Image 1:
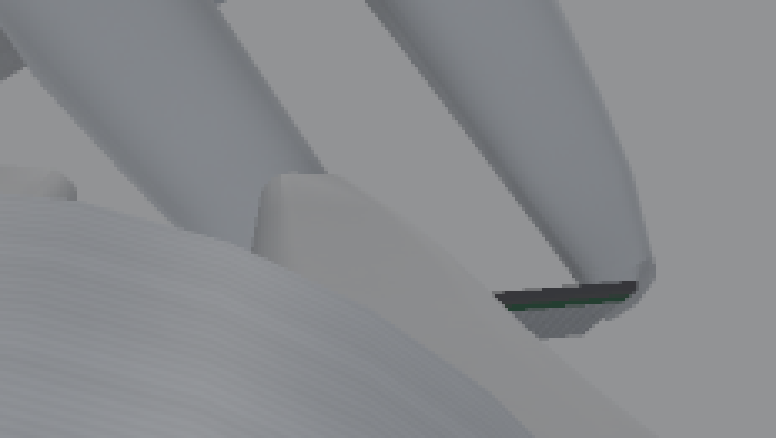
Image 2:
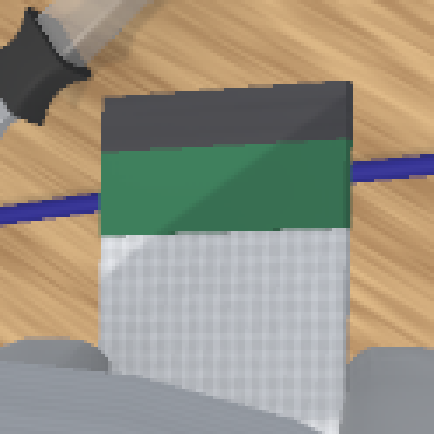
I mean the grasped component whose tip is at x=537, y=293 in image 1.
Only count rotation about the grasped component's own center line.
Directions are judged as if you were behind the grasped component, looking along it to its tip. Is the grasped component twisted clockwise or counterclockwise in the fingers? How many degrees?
counterclockwise, 27 degrees
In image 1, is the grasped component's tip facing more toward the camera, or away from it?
toward
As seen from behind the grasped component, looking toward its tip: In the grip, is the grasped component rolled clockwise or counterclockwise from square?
counterclockwise
